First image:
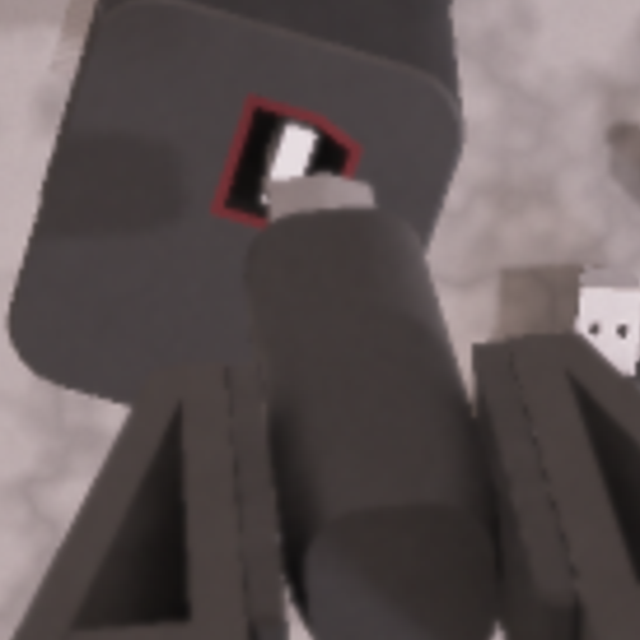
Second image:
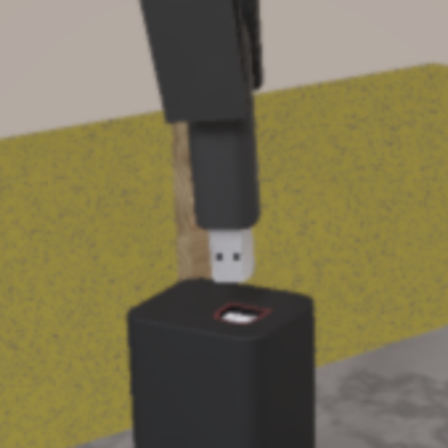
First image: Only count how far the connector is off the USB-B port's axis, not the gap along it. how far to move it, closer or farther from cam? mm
closer, 0.6 mm
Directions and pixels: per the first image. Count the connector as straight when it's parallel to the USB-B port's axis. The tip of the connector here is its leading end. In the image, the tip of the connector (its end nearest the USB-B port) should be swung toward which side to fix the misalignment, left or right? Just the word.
right
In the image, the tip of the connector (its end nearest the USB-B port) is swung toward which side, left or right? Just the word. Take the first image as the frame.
left
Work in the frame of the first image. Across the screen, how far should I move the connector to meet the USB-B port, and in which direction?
2.5 mm to the left
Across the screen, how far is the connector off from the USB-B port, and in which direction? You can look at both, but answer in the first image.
2.5 mm to the right
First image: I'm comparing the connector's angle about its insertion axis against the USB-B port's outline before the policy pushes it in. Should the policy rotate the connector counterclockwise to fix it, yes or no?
No.
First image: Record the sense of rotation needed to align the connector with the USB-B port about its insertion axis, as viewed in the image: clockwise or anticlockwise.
clockwise
